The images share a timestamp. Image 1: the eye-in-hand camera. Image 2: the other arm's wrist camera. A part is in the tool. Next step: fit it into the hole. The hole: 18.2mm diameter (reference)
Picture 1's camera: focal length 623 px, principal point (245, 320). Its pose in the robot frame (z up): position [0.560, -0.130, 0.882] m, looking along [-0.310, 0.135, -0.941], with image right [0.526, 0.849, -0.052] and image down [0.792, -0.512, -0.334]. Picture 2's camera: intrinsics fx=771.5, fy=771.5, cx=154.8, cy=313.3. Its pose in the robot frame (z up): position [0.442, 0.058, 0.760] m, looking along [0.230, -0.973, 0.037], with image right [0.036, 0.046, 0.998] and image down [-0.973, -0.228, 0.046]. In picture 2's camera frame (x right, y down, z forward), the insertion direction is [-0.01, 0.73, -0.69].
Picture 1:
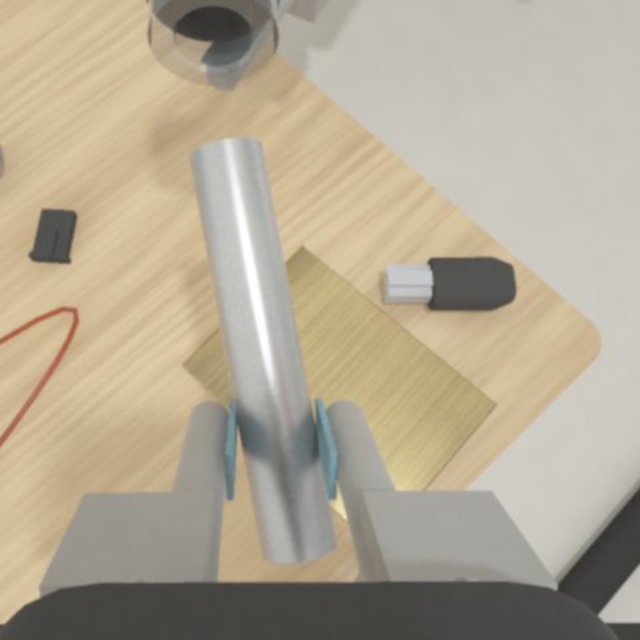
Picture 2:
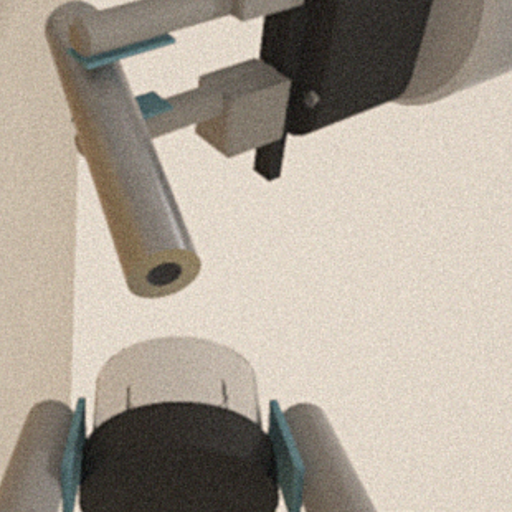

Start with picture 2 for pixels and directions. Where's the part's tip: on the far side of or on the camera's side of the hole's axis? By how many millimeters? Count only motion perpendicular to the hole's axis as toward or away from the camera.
camera's side, 2.3 mm
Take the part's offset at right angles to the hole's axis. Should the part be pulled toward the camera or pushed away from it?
pushed
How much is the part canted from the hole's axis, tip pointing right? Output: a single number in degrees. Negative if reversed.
16
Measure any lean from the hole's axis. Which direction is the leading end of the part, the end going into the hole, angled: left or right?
right
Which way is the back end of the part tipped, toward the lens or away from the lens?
Toward the lens
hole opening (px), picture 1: (213, 41)
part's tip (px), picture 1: (225, 152)
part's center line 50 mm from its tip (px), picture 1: (268, 379)
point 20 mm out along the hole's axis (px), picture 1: (214, 114)
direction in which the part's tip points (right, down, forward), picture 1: [-0.18, -0.98, 0.05]
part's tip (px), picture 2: (164, 274)
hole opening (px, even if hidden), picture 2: (176, 388)
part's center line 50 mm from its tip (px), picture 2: (106, 116)
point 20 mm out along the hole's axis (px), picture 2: (175, 310)
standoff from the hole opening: 28.1 mm
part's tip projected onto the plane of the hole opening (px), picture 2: (164, 380)
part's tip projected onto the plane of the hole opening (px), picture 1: (223, 48)
